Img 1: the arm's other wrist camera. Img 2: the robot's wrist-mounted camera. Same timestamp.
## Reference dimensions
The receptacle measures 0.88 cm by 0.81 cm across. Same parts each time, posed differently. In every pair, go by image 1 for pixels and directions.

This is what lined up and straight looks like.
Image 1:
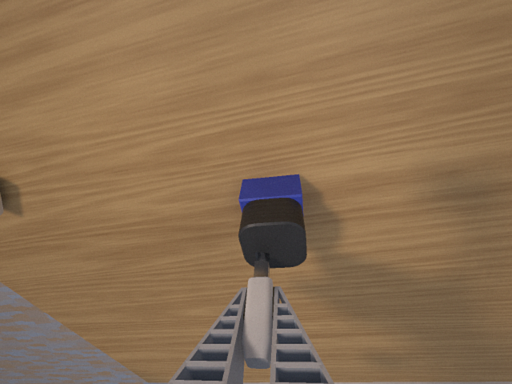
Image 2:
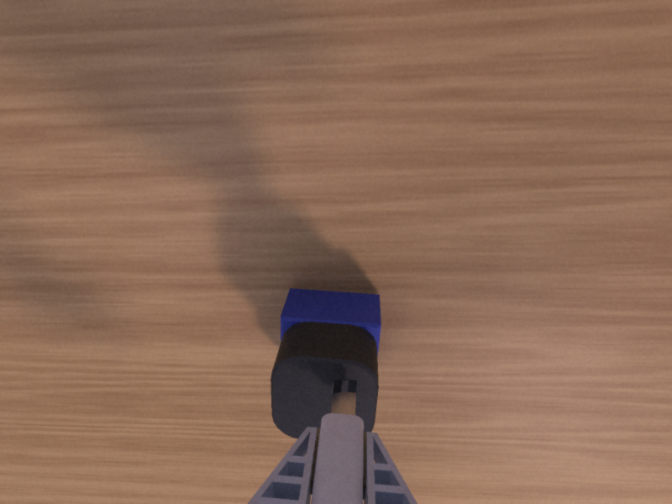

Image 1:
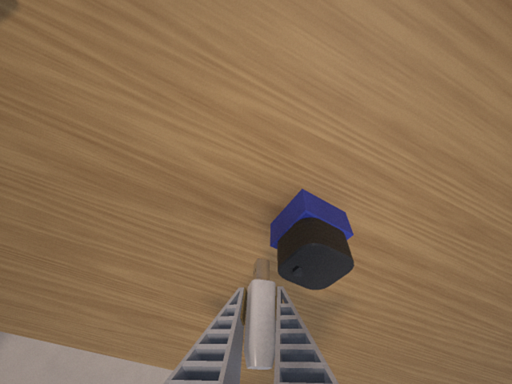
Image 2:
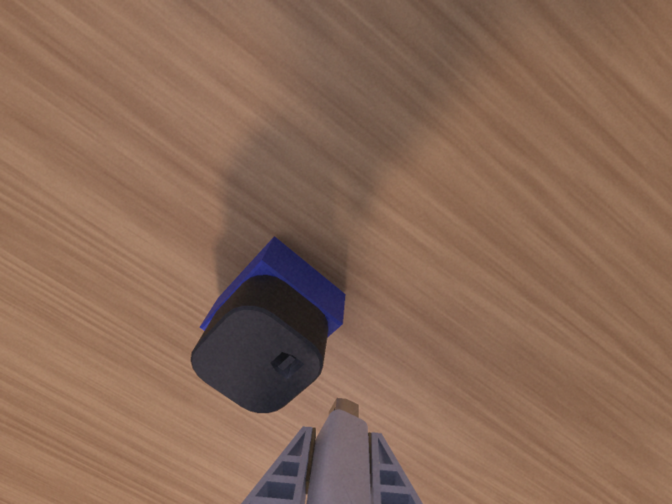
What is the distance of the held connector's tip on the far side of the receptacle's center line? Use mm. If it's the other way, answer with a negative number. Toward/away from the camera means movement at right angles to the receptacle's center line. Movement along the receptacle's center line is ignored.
-12.4

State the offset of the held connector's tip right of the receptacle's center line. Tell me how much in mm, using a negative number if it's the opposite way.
-20.0

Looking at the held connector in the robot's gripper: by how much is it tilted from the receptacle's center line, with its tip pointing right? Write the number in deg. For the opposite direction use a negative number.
0

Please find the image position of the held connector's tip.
[261, 262]

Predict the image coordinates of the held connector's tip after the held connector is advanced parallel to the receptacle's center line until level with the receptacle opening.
[262, 258]

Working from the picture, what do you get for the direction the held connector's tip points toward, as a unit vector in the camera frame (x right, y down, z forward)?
[0.03, -0.73, 0.68]

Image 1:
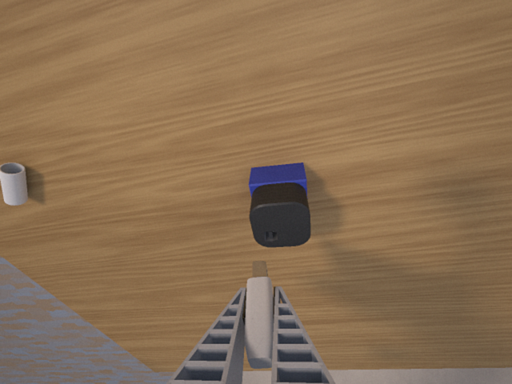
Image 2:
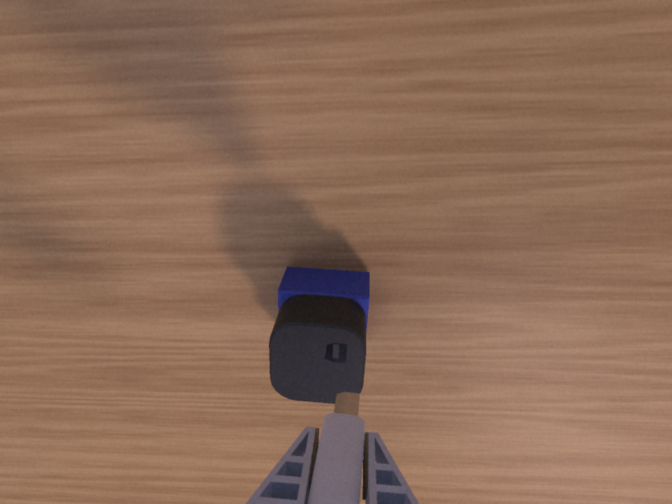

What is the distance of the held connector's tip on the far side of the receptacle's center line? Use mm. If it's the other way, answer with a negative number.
-0.5

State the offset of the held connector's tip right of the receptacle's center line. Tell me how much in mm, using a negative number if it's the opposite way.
-5.6

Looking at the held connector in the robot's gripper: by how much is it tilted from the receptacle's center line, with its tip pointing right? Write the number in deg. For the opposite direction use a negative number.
-3

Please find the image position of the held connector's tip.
[260, 264]

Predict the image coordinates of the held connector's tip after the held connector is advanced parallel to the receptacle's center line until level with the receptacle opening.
[262, 235]

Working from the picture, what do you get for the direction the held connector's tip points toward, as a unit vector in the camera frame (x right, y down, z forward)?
[0.00, -0.57, 0.82]

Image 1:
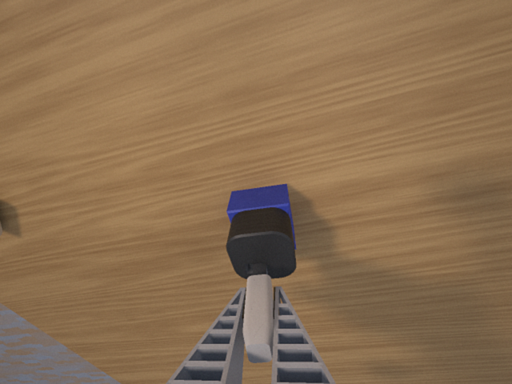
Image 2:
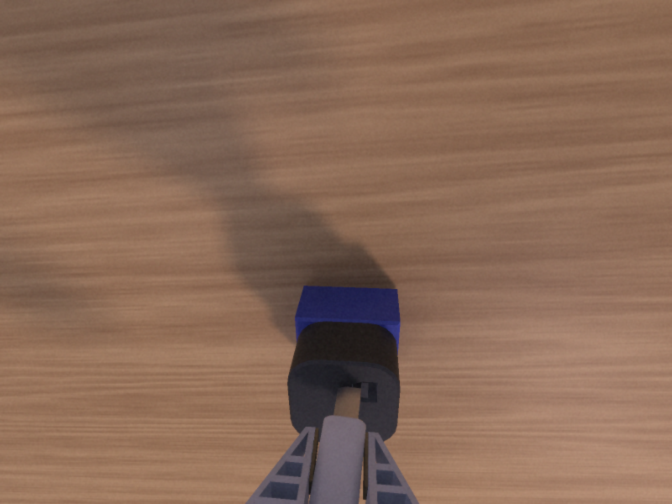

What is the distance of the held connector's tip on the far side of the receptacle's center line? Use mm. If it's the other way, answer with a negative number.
-1.4

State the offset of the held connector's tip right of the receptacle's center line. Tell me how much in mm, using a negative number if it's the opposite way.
4.7

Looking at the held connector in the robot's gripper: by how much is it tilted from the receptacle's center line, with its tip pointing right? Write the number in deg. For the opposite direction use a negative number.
-1

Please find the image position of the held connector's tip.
[260, 268]

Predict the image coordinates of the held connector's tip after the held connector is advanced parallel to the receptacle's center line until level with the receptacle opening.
[260, 267]

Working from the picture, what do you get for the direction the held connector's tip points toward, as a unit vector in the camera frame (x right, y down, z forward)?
[0.02, -0.38, 0.92]

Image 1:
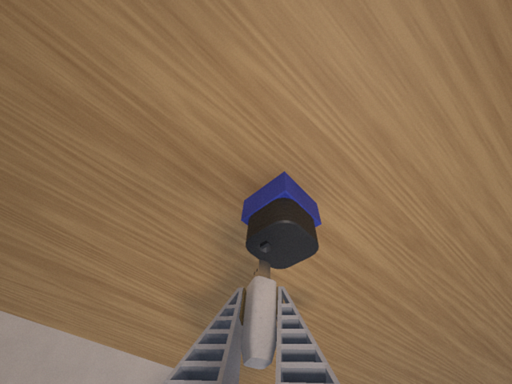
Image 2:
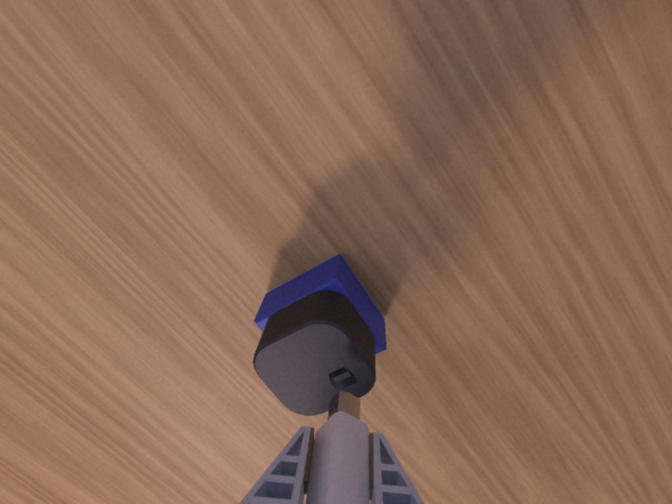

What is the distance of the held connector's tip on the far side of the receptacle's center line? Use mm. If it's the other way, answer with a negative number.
1.3

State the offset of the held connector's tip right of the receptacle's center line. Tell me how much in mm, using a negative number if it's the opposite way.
-1.1

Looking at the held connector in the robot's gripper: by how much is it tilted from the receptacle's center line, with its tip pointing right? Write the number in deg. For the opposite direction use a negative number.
0

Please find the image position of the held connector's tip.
[262, 264]

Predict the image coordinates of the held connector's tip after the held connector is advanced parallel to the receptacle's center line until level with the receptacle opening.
[263, 248]

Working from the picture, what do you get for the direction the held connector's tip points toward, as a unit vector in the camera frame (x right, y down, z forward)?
[0.06, -0.58, 0.81]

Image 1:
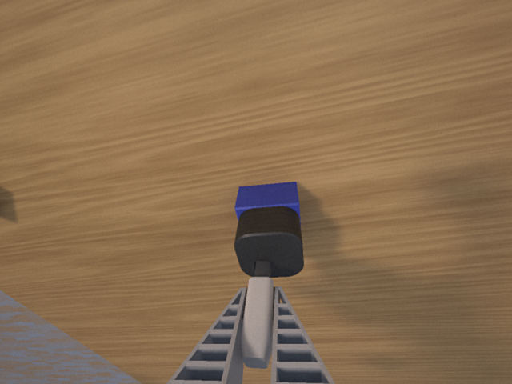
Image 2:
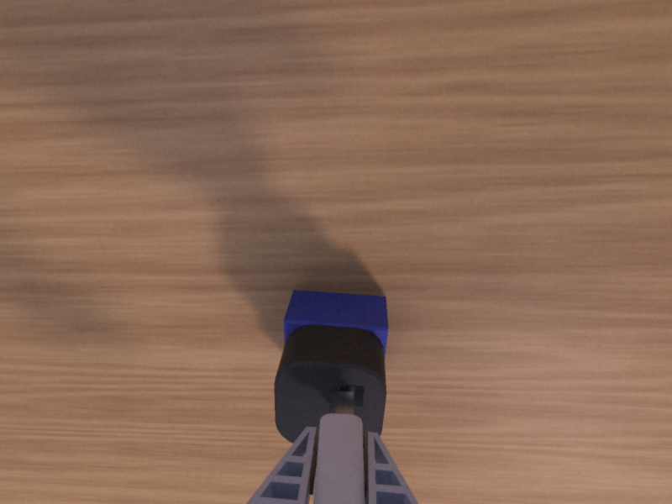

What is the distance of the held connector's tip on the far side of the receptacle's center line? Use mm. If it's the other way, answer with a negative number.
-2.5

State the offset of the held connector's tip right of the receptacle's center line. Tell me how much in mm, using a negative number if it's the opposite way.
2.7

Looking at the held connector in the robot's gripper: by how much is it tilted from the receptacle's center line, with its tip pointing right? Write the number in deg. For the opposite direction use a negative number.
2

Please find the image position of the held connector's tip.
[264, 264]

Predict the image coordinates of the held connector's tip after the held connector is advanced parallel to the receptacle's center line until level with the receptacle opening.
[264, 264]

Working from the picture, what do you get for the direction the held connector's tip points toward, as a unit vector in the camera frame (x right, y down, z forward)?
[0.10, -0.57, 0.81]
